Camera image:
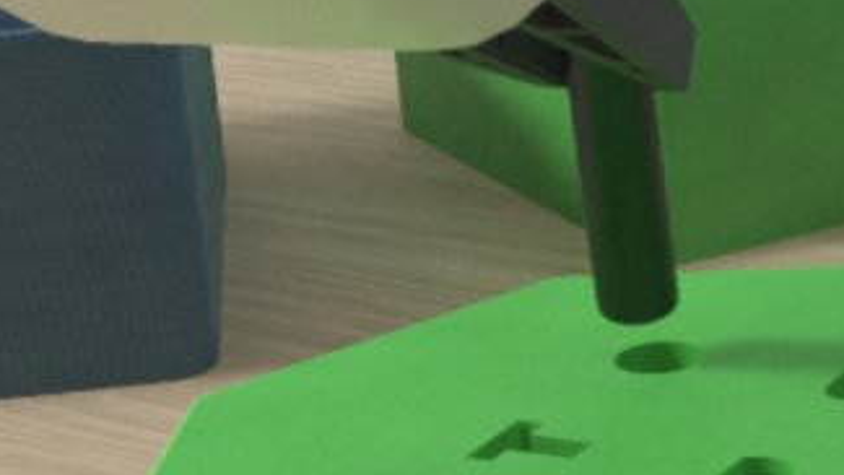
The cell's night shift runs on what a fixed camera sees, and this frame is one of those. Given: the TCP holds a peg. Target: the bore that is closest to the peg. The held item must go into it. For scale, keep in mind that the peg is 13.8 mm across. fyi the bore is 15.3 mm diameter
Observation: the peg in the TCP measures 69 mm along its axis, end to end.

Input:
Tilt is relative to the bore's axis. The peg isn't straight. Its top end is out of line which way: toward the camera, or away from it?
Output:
toward
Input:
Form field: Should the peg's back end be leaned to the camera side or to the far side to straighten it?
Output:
The back end should be leaned 17° to the far side.
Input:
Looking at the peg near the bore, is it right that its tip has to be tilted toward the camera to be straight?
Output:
Yes
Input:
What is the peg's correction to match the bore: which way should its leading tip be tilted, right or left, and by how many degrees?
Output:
Left, 2 degrees
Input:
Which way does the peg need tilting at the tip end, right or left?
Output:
Left
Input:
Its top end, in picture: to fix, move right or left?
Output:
right
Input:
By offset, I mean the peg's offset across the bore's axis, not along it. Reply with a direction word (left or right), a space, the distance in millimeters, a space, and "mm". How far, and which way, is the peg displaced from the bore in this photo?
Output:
left 2.7 mm
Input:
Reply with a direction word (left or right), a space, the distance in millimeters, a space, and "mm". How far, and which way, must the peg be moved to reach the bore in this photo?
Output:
right 2.7 mm
